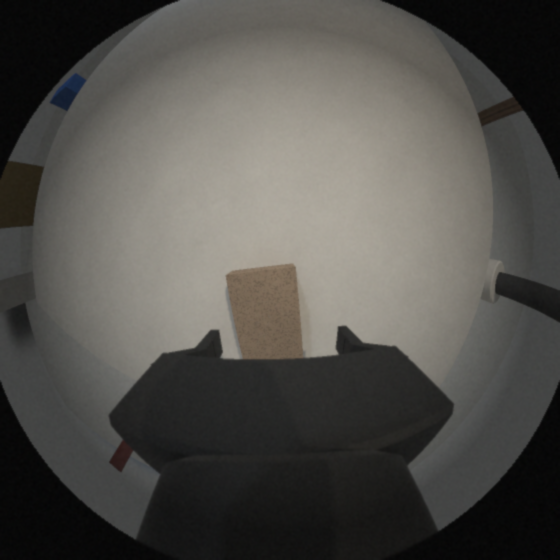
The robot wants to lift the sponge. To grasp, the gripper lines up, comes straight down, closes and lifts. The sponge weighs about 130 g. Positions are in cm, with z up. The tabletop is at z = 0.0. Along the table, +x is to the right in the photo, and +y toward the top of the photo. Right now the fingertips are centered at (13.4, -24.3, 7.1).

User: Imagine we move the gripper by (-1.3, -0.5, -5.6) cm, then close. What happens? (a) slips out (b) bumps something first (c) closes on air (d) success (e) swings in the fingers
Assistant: d

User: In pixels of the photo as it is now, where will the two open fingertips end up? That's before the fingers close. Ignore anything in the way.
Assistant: (224, 317) and (307, 316)

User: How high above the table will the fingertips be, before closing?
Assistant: 1.5 cm
